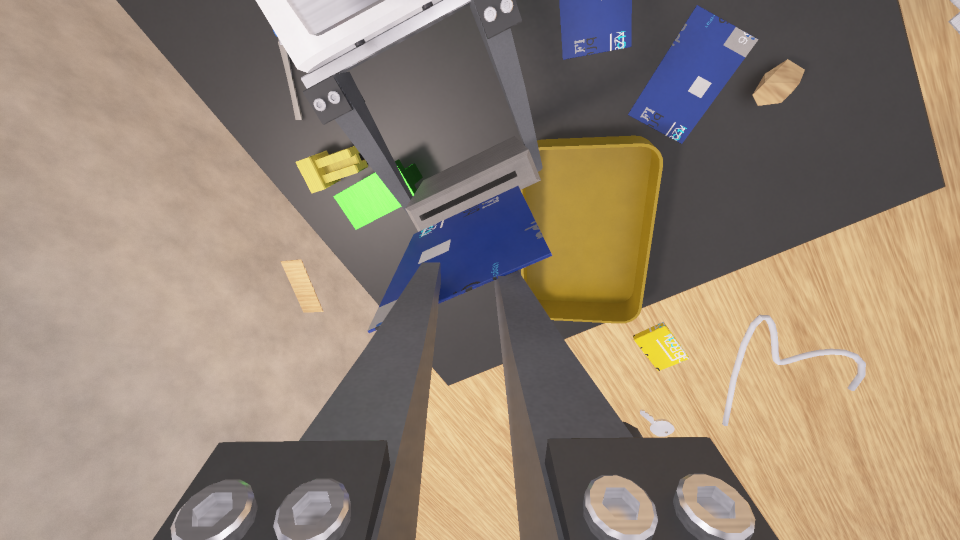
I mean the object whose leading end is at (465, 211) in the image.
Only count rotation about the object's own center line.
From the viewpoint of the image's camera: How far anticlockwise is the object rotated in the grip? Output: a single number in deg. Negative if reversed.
26

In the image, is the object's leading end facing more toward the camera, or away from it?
away

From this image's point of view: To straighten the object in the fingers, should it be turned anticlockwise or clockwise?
clockwise
